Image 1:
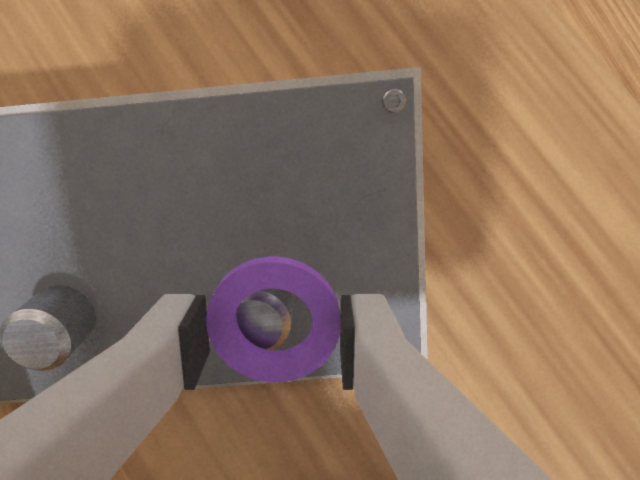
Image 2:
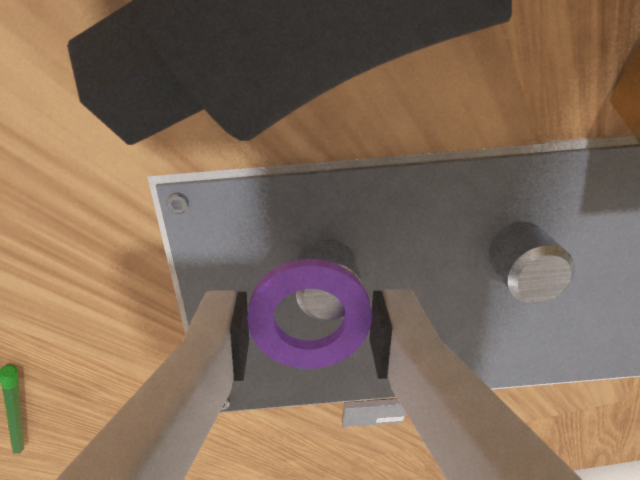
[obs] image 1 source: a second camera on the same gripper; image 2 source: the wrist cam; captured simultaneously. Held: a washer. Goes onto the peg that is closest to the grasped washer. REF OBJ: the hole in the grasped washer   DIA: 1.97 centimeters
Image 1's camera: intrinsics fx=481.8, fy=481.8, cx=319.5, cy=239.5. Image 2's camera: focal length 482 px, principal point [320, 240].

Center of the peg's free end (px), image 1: [254, 326]
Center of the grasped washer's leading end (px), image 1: [275, 317]
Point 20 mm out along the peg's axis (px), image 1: [242, 370]
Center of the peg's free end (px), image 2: [330, 297]
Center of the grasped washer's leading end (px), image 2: [309, 311]
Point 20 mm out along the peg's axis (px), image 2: [335, 343]
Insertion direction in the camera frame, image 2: [-0.04, -0.44, 0.90]
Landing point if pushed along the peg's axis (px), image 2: [309, 308]
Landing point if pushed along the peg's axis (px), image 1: [275, 314]

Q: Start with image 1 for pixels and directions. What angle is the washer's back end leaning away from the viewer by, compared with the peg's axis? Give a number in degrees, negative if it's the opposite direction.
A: 0

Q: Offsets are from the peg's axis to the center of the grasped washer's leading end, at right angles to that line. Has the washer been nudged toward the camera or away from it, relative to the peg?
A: Toward it

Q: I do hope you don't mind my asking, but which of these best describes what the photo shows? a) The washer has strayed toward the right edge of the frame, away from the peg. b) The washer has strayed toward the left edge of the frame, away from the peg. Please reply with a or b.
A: a

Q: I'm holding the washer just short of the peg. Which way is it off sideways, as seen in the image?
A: Right.

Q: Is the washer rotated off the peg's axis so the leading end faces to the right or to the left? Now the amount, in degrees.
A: 0 deg
